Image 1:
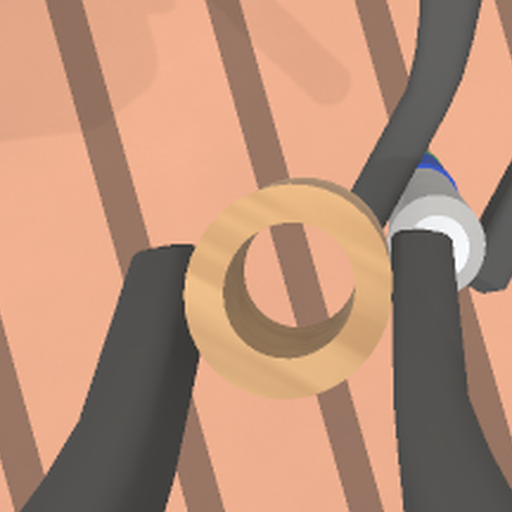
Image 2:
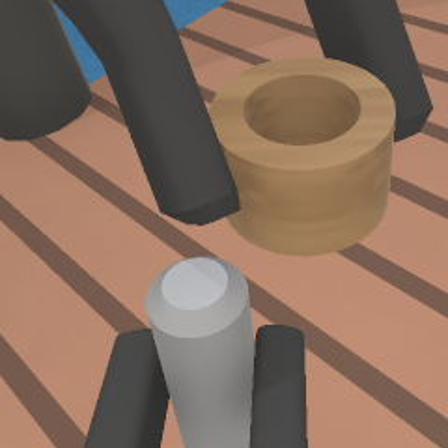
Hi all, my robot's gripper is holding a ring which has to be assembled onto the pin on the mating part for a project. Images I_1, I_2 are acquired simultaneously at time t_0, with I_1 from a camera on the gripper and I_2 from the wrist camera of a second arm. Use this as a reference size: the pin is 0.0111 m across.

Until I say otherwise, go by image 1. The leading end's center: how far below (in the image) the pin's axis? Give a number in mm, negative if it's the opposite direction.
1.0
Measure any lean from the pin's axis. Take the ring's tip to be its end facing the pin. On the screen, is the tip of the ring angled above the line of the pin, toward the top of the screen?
No
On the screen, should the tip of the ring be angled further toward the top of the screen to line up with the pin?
Yes
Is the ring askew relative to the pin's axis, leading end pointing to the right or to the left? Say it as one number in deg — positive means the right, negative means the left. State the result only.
-1
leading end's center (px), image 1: (301, 268)
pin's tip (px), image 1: (437, 248)
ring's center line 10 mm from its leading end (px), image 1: (291, 285)
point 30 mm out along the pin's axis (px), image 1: (457, 315)
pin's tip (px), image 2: (194, 282)
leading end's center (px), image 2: (305, 193)
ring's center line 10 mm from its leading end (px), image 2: (302, 122)
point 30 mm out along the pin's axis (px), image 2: (146, 29)
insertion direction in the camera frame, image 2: [0.02, 0.78, 0.63]
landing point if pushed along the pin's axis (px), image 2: (306, 227)
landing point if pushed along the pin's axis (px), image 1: (306, 258)
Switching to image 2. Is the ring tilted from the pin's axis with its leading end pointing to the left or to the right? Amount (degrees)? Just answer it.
1° right
